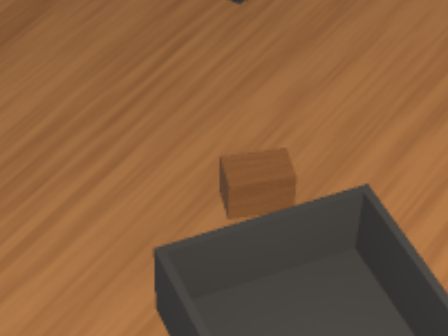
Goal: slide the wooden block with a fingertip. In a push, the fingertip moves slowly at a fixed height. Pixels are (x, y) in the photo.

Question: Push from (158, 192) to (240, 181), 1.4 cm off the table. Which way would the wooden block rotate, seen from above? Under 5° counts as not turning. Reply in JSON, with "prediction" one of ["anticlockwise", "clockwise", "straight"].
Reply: {"prediction": "straight"}
